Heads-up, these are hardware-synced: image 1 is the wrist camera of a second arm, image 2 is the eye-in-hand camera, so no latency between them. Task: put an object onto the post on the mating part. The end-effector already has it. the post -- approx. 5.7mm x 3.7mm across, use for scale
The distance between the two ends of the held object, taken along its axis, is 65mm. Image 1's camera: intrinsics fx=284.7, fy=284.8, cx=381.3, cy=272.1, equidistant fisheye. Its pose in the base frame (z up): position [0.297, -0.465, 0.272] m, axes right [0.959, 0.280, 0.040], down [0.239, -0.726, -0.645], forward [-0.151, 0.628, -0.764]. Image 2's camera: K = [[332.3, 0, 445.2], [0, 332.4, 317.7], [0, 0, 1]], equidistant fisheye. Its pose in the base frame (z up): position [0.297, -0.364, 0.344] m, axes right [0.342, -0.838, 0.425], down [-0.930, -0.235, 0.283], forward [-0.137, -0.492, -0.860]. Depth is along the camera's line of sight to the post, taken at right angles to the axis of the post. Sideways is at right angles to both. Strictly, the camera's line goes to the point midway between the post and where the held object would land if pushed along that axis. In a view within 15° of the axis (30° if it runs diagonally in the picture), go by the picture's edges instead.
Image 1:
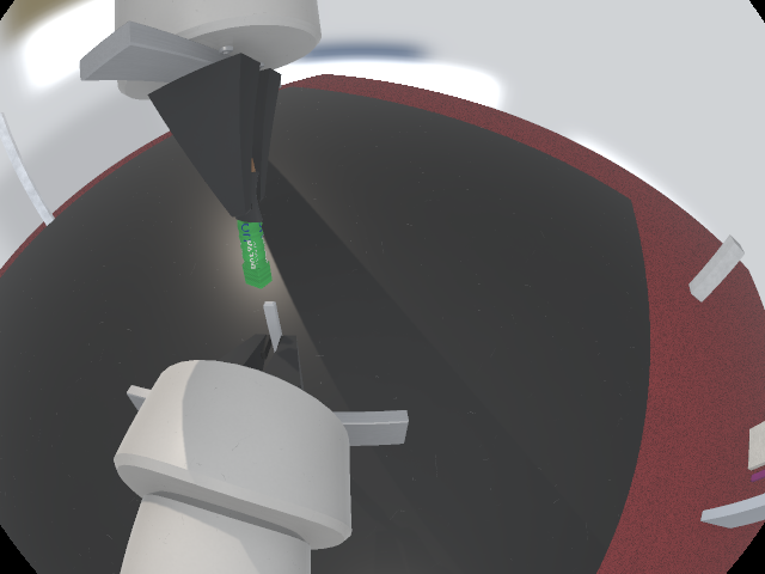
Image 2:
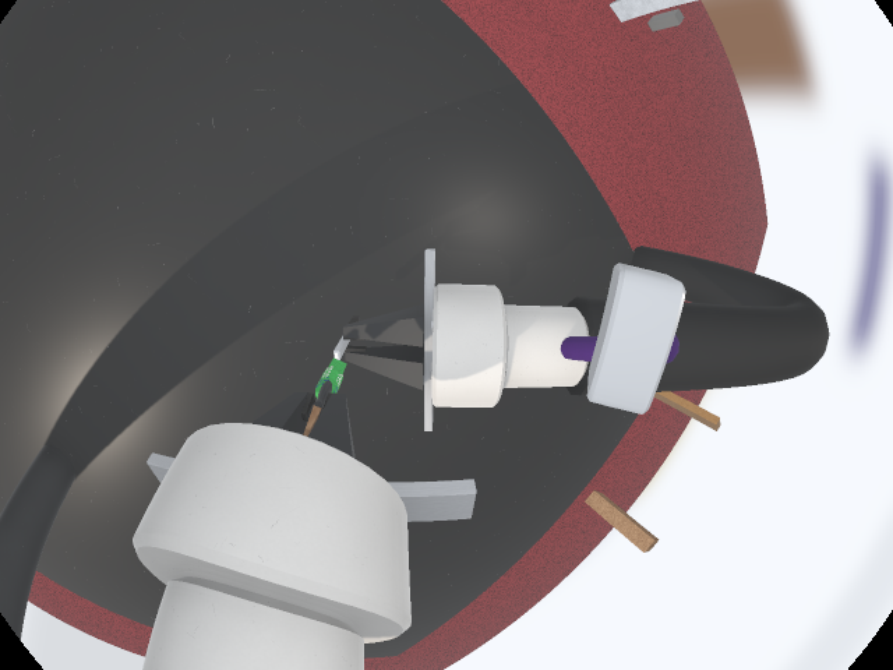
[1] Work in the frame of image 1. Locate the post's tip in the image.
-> [269, 302]

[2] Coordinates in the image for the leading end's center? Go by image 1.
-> [259, 282]

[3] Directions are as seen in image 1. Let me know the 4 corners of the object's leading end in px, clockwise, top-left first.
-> [245, 283], [257, 275], [272, 280], [261, 289]

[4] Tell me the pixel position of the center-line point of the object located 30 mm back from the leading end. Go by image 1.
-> [249, 220]

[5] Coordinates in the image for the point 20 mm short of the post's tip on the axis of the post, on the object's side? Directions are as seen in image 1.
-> [262, 267]

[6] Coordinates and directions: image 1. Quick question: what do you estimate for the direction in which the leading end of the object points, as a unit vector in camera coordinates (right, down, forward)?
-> [-0.05, 0.86, 0.50]

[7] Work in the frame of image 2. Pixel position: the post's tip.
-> [336, 356]

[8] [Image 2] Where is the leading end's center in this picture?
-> [337, 368]

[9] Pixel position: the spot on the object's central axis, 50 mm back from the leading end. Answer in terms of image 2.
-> [314, 414]

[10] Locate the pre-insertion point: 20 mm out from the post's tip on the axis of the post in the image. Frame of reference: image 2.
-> [329, 369]

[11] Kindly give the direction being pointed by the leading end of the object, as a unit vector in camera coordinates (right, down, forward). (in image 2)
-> [-0.10, -0.26, 0.96]

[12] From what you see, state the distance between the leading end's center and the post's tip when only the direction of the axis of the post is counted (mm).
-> 13.7 mm

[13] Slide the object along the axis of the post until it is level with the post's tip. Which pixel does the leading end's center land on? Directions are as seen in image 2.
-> [341, 359]

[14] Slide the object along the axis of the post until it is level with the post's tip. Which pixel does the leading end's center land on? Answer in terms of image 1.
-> [264, 306]

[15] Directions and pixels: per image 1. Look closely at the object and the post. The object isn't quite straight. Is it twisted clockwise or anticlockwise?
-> clockwise

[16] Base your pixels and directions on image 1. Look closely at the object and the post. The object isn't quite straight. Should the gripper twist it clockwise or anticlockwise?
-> anticlockwise

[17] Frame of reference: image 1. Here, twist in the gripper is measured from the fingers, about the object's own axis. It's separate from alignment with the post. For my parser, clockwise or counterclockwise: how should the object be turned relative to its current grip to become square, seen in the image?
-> counterclockwise

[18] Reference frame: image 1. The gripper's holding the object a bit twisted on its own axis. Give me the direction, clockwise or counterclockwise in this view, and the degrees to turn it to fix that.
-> Counterclockwise, 25°

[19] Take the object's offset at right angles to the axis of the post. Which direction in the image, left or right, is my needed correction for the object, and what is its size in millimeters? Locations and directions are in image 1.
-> Right, 2.9 mm

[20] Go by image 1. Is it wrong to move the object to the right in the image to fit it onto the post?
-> No

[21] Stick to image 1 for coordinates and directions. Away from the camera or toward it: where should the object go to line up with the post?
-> Away from it

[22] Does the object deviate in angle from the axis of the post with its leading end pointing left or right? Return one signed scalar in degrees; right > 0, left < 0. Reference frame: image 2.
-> 0

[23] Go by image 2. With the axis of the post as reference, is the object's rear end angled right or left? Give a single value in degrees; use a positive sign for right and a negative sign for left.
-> 0
